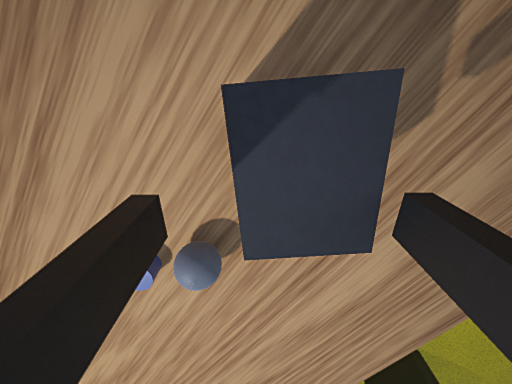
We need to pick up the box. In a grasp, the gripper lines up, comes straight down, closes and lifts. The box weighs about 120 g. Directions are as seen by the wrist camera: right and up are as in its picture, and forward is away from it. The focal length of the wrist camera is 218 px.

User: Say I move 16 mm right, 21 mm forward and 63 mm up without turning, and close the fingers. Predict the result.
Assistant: It's held firmly, and lifts cleanly.

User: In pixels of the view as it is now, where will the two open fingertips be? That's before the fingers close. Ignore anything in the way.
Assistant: (210, 94) and (398, 92)
